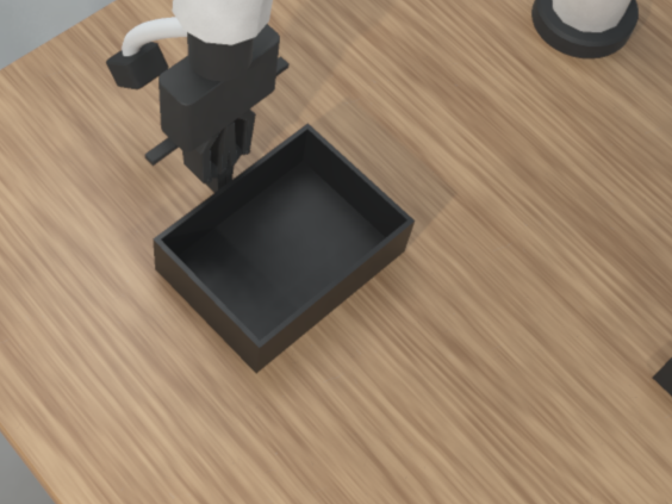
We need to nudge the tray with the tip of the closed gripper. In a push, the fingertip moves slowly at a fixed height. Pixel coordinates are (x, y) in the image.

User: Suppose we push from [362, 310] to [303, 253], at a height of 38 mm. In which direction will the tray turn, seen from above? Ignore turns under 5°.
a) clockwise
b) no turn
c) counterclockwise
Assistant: b
